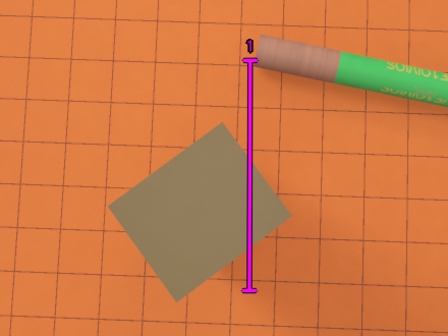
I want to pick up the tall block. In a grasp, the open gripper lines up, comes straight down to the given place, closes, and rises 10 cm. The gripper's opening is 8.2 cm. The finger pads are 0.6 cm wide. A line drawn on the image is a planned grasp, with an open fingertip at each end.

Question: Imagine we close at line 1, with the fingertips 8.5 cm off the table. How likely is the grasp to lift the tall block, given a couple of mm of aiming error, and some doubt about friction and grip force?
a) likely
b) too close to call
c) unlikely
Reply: c
